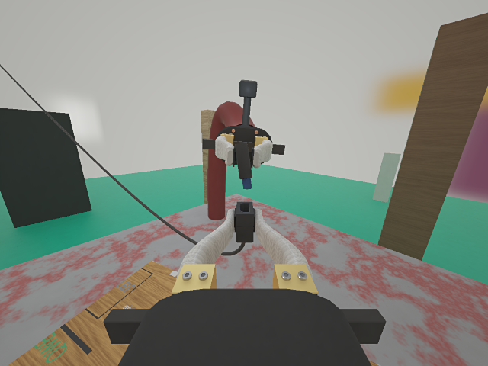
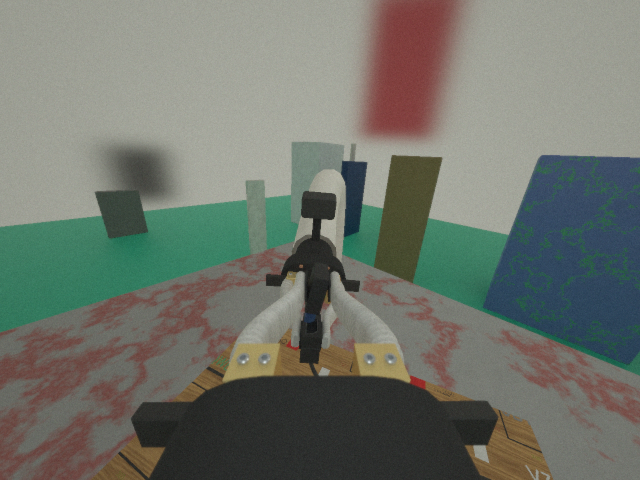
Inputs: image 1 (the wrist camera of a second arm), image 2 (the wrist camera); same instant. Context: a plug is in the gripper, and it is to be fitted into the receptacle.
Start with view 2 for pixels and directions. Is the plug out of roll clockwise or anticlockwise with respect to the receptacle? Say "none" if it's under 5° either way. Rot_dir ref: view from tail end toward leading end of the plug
none

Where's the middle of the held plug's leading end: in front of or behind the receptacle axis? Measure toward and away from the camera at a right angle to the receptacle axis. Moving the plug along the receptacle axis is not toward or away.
in front

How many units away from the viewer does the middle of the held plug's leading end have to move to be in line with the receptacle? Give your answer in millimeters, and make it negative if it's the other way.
8.1

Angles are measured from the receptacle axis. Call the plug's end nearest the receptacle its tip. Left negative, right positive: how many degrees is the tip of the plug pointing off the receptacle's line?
-9°
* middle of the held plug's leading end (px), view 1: (247, 186)
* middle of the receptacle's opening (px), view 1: (244, 207)
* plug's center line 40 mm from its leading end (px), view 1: (241, 145)
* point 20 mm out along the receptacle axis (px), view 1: (244, 187)
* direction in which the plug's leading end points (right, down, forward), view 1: [0.15, 0.97, 0.20]
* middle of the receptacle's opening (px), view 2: (311, 324)
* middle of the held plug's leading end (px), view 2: (309, 313)
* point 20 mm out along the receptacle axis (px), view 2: (313, 305)
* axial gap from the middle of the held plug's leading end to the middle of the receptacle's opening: 18.4 mm
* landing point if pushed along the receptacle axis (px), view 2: (308, 331)
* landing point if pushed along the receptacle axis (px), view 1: (247, 204)

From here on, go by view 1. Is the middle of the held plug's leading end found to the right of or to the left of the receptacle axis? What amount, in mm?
right, 2.8 mm

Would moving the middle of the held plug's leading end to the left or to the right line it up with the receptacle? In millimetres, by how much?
left, 2.8 mm

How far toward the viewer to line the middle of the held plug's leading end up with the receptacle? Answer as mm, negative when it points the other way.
8.0

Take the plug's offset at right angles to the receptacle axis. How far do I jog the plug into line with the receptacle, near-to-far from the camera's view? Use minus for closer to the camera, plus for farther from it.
-8.0 mm
